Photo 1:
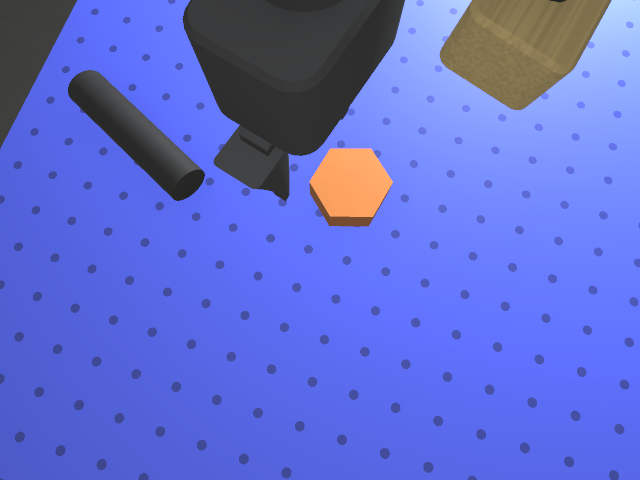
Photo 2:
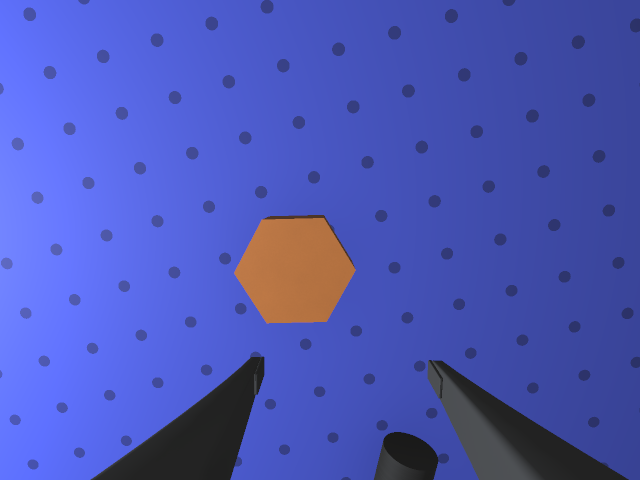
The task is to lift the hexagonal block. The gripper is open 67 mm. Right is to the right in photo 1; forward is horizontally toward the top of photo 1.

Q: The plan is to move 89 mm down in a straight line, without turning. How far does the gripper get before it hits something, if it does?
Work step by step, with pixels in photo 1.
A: Path of the gripper's tip: (311, 154) to (313, 196)
Height above the table: 111 mm to 22 mm
After 80 mm, a finger hits the hexagonal block at (337, 165).
Answer: About 80 mm
